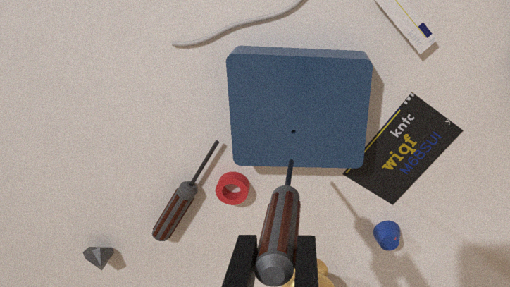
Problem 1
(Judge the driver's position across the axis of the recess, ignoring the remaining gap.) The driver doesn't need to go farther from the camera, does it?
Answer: No, it doesn't.
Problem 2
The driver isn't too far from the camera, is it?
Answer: Yes, it is.
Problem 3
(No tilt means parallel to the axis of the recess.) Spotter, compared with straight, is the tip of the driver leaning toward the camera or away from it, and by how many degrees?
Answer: Away from the camera, 7°
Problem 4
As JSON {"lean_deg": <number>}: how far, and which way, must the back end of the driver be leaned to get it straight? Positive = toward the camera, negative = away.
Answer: {"lean_deg": -7}
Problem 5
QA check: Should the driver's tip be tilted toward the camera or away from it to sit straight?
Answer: The tip should be tilted 7° toward the camera.
